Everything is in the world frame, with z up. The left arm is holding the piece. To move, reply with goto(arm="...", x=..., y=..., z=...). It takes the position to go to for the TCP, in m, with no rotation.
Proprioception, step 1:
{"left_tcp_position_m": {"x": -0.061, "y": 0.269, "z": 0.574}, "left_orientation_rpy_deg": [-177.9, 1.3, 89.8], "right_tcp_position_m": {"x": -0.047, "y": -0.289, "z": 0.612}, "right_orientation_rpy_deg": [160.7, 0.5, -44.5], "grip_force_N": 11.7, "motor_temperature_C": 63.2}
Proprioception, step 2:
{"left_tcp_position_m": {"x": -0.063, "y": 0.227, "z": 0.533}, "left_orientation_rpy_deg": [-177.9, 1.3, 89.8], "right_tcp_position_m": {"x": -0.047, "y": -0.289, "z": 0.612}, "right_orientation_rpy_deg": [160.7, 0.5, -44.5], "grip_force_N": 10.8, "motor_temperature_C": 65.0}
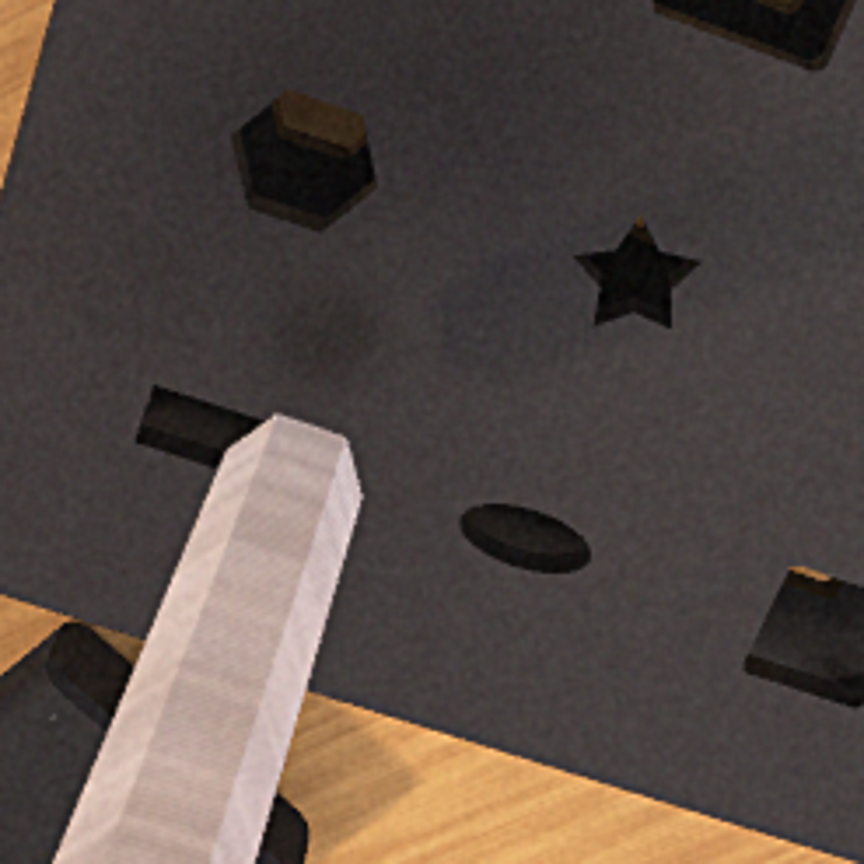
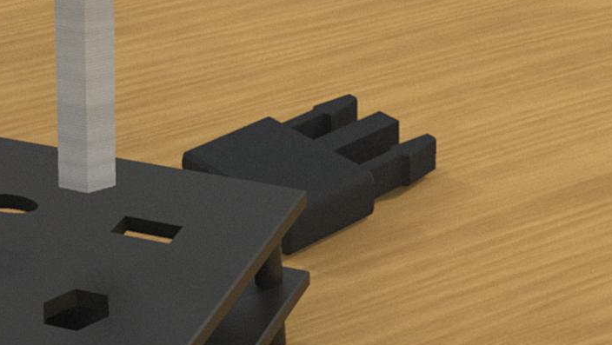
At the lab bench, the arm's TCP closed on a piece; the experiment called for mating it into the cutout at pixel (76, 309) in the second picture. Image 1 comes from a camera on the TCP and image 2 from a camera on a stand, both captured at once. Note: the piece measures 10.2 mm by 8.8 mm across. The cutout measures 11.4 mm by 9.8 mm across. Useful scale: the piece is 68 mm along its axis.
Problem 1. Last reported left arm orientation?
[-177.9, 1.3, 89.8]
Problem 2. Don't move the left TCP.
goto(arm="left", x=-0.063, y=0.227, z=0.533)
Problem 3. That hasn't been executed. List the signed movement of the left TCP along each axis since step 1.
{"x": -0.002, "y": -0.042, "z": -0.041}
